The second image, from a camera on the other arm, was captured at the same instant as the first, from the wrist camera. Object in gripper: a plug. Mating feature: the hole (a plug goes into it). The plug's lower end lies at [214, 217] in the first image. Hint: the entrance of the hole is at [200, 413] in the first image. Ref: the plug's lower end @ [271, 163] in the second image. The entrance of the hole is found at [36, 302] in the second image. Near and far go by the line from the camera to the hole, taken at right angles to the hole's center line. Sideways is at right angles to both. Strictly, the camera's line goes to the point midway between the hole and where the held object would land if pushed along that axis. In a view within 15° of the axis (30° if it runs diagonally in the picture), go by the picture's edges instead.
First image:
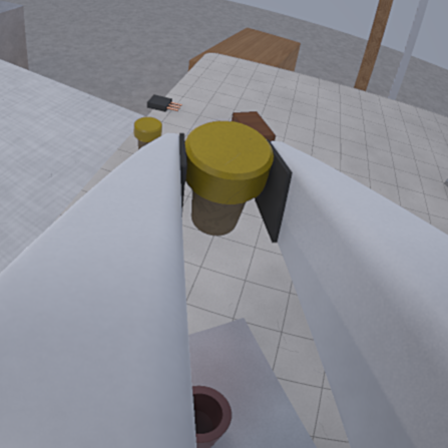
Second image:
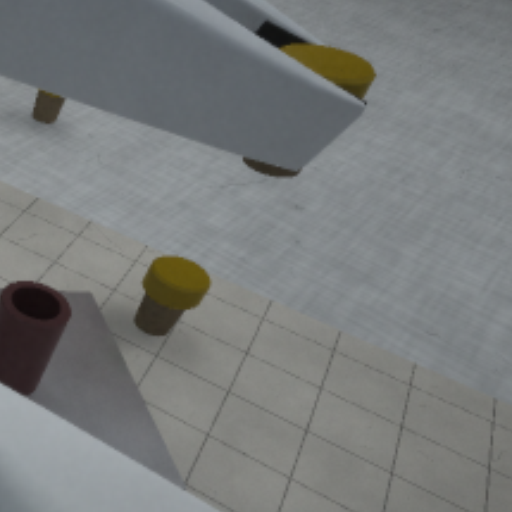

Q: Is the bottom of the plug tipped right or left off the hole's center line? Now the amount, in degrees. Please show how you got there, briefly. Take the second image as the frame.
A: Bottom at [271, 163]
20 mm back along its center line: [311, 86]
If it were straight, that would be at [318, 87]
The difference has a component of 6.9 px left
At about 4.96 px/mm, that's 6.9 / 4.96 = 1.4 mm
Its upper end leans asin(1.4 / 20) = 4° that way, so its bottom points right
So: 4 degrees right
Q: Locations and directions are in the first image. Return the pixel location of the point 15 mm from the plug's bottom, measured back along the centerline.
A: [222, 179]
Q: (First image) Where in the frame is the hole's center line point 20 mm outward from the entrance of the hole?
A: [207, 398]
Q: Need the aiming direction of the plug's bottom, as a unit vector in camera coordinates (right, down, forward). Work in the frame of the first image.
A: [-0.12, 0.78, 0.62]
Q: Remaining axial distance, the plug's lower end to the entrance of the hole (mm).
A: 59.7 mm
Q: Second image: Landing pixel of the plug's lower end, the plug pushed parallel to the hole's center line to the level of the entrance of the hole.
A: [165, 335]
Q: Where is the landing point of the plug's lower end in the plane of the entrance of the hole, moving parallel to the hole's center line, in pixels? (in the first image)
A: [194, 319]
